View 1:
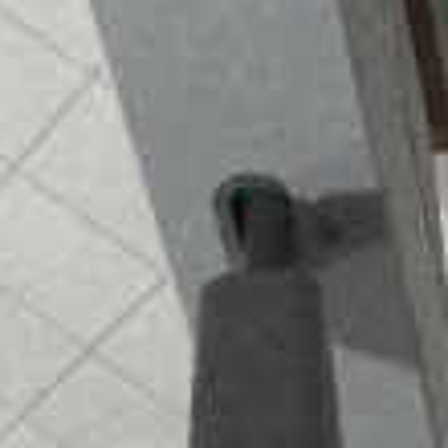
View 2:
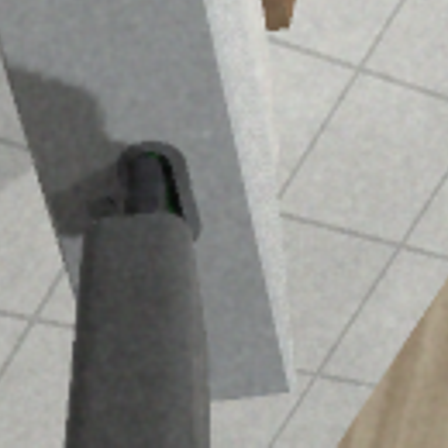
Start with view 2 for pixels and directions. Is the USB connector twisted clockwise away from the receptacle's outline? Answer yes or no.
Yes
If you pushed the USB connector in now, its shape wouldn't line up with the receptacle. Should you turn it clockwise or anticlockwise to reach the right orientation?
Turn it anticlockwise.
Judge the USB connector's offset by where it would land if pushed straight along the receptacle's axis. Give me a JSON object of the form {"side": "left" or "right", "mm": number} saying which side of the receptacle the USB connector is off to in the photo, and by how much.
{"side": "left", "mm": 0.7}
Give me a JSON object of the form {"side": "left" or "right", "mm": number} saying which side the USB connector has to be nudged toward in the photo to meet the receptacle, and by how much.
{"side": "right", "mm": 0.7}
